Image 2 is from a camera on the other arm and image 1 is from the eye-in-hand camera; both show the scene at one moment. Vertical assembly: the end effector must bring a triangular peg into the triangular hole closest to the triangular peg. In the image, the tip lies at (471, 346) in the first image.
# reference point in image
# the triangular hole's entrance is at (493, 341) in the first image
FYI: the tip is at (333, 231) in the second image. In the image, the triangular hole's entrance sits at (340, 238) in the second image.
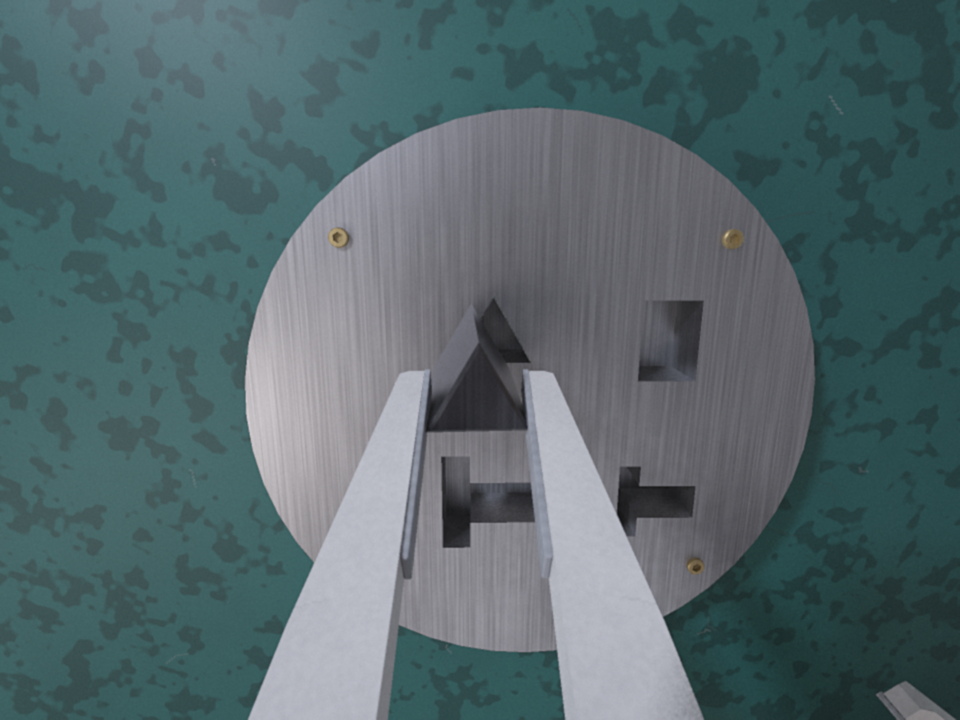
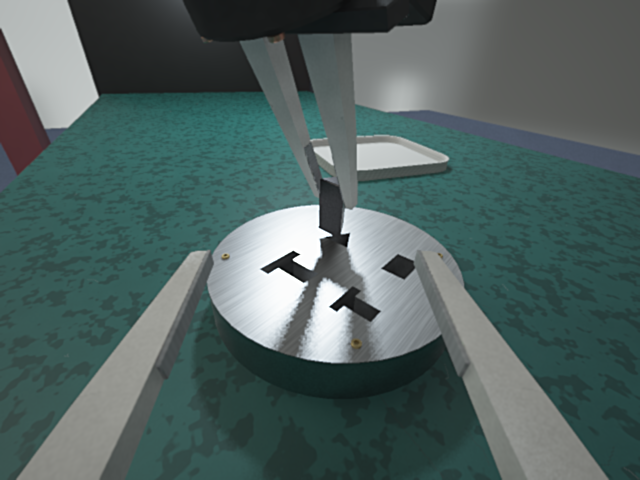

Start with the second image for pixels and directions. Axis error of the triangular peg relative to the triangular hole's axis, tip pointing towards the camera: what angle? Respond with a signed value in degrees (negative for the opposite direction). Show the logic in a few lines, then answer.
Tip at (333, 231)
30 mm back along its center line: (337, 185)
If it were straight, that would be at (336, 184)
The difference has a component of 1.4 px towards the camera
At about 0.66 px/mm, that's 1.4 / 0.66 = 2.1 mm
Its back end leans asin(2.1 / 30) = 4° that way, so its tip points away from the camera
=> -4
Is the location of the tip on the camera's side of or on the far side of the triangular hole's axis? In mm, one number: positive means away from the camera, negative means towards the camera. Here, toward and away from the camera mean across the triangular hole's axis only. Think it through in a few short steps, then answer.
Tip at (333, 231), triangular hole at (340, 238)
Gap along the axis ≈ 3.5 mm
Pushed straight in, it lands at (333, 236)
Its miss has a component of 2.2 px away from the camera
Scale that way ≈ 0.85 px/mm
Offset = 2.2 / 0.85 = 2.6 mm
=> 2.6
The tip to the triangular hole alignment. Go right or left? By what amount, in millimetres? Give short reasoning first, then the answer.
Tip at (333, 231), triangular hole at (340, 238)
Gap along the axis ≈ 3.5 mm
Pushed straight in, it lands at (333, 236)
Its miss has a component of 7.1 px left
Scale that way ≈ 1.65 px/mm
Offset = 7.1 / 1.65 = 4.3 mm
=> Right, 4.3 mm
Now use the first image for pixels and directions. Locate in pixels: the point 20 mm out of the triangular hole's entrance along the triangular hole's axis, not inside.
(497, 363)
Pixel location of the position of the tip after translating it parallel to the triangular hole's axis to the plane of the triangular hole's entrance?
(471, 343)
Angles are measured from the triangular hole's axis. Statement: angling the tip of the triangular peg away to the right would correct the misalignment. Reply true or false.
true
